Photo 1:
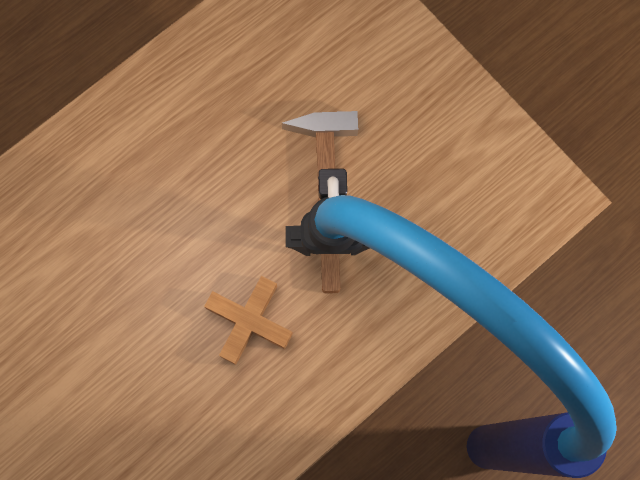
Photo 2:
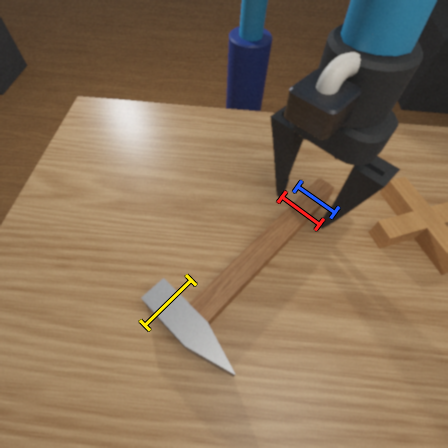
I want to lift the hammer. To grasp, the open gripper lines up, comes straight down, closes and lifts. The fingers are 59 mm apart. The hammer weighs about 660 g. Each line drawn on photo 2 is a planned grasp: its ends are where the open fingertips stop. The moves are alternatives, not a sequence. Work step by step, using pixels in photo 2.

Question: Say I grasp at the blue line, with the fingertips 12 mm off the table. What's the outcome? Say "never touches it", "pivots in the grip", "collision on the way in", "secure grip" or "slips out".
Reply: Open fingertips: [297, 186] and [334, 212]
Way in: clear.
The fingers overlap it by 10 mm from their tips.
Width at the pads: 25 mm
Once gripped, the pads press on it head-on.
Weight: about 660 g
Center of mass: [196, 311], 210 mm horizontally from the middle of where it's gripped
That's more twist than the pads can resist.
Answer: pivots in the grip

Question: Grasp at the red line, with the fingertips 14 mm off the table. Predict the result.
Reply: Open fingertips: [282, 197] and [319, 224]
Way in: clear.
The fingers overlap it by 8 mm from their tips.
Width at the pads: 25 mm
Once gripped, the pads press on it head-on.
Weight: about 660 g
Center of mass: [196, 311], 179 mm horizontally from the middle of where it's gripped
That's more twist than the pads can resist.
Answer: It swings in the fingers, since they grip too far from its center of mass.
